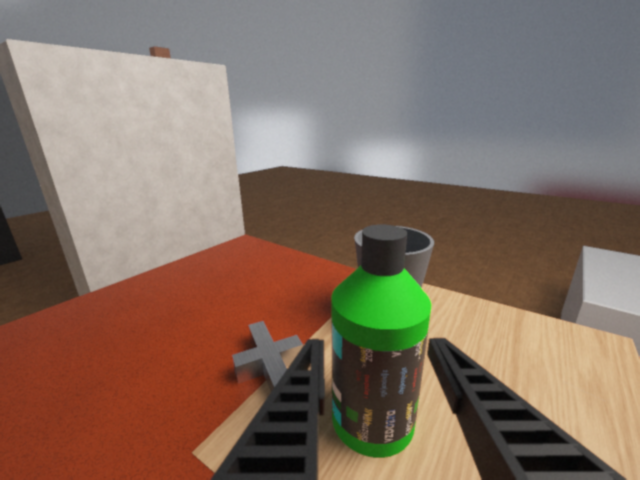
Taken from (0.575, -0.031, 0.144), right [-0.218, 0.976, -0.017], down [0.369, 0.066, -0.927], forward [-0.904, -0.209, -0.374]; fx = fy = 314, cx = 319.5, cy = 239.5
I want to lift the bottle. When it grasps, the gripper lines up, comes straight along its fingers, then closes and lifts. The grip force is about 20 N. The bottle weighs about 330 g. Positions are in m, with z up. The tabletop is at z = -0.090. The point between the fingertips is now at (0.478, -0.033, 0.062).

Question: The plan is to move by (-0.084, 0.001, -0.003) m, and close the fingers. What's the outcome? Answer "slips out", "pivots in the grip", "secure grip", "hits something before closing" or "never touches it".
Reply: slips out
